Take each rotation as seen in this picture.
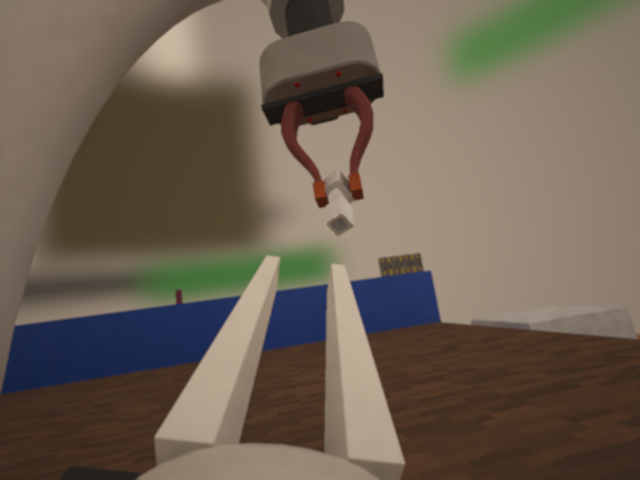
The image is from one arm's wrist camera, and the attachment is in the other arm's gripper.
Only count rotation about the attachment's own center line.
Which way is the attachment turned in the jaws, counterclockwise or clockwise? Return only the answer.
Counterclockwise
